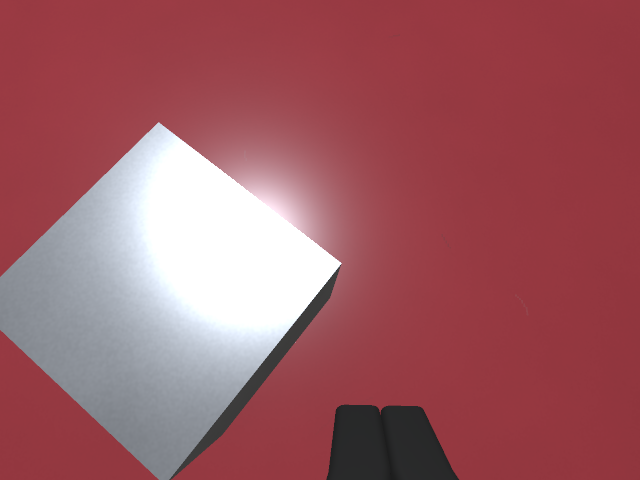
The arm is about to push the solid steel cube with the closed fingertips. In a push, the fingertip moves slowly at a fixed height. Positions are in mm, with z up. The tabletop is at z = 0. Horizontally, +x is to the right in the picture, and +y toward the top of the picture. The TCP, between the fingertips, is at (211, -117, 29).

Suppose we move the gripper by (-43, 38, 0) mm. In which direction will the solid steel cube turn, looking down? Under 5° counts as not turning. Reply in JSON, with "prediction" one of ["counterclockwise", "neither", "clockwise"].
{"prediction": "counterclockwise"}

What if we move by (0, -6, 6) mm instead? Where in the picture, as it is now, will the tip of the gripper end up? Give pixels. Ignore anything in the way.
(384, 456)

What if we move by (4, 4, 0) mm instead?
(393, 404)
